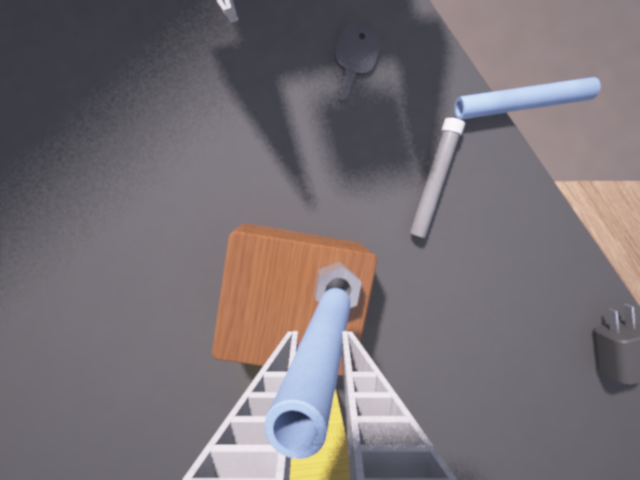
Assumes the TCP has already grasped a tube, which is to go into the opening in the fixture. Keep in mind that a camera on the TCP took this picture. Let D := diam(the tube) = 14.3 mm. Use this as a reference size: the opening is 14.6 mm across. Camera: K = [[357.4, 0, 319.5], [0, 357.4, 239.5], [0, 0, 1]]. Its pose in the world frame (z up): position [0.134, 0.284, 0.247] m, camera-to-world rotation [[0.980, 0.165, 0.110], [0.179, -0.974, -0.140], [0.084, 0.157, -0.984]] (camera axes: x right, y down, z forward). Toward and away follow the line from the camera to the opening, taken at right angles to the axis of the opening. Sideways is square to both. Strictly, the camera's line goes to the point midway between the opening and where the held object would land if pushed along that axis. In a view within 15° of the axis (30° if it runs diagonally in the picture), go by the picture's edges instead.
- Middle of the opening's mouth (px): [338, 290]
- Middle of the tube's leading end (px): [335, 302]
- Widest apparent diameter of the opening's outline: 26 px
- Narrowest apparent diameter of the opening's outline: 25 px
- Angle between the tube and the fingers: 20°
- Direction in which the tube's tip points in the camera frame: [0.14, -0.13, 0.98]
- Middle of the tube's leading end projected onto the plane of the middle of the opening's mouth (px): [329, 285]
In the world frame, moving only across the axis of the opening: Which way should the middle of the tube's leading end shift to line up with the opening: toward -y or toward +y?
-y
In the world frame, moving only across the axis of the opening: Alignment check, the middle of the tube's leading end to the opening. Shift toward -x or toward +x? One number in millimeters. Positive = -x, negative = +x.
-5.7
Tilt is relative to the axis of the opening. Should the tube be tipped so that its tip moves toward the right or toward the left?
Its tip should move toward the left.
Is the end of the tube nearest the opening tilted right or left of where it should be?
right
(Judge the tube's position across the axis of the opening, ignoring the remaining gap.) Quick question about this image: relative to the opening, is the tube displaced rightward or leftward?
It's displaced leftward.
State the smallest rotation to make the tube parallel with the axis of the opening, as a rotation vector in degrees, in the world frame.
[-1, 13, 0]
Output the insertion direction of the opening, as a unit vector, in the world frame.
[0.00, 0.00, -1.00]
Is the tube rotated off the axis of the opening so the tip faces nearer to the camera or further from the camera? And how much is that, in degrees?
6° further
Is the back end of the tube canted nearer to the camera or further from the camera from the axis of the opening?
Nearer
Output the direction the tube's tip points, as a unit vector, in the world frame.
[0.22, 0.01, -0.97]
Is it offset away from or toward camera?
Toward
